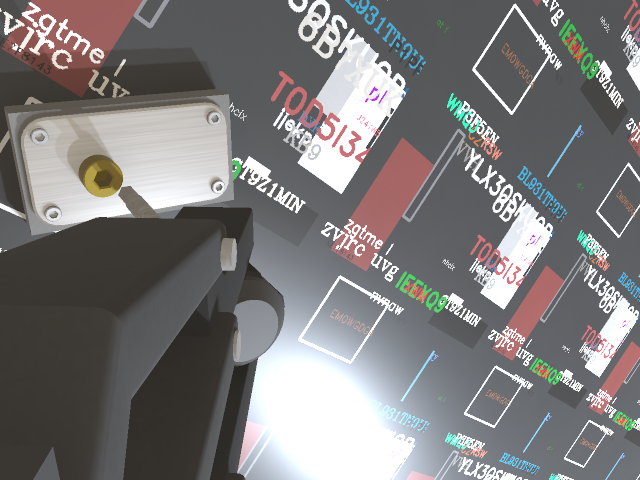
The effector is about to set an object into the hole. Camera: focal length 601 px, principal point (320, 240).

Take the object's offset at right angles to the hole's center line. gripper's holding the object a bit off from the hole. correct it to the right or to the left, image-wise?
to the left

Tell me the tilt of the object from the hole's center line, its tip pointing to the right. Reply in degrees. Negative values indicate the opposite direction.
0.3

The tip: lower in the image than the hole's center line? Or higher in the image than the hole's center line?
Lower

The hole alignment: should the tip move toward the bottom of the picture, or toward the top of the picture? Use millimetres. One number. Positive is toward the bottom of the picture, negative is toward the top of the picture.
-5
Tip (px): (126, 193)
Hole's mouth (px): (103, 179)
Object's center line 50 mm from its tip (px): (175, 248)
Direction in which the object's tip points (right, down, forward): [-0.51, -0.35, 0.79]
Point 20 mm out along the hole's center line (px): (119, 197)
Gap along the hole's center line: 2 mm
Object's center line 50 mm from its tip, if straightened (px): (176, 248)
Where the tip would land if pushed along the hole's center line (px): (124, 191)
